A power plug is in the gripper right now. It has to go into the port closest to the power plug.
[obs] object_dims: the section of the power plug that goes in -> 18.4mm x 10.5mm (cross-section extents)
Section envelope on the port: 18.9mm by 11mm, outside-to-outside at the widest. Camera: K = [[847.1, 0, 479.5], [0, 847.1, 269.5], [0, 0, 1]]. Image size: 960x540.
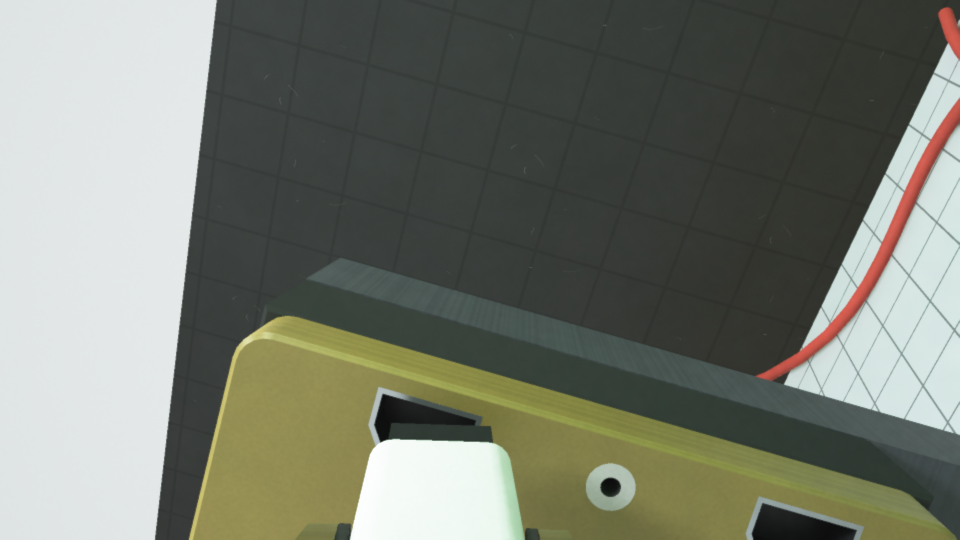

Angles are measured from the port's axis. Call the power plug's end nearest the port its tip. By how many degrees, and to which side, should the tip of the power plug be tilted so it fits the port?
5° to the right
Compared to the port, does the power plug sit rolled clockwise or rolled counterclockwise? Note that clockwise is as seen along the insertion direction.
counterclockwise
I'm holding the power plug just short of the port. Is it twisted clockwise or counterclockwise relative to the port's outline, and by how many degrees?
Counterclockwise, 13 degrees.
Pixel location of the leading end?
[440, 450]
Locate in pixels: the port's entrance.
[422, 432]
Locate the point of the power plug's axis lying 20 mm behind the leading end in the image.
[439, 497]
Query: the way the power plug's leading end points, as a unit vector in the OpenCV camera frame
[-0.04, -0.17, 0.98]
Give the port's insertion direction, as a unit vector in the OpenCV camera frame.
[0.05, -0.15, 0.99]
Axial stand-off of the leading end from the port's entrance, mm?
6.9 mm
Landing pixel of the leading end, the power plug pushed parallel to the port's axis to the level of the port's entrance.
[443, 438]
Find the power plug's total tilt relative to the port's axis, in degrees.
5°
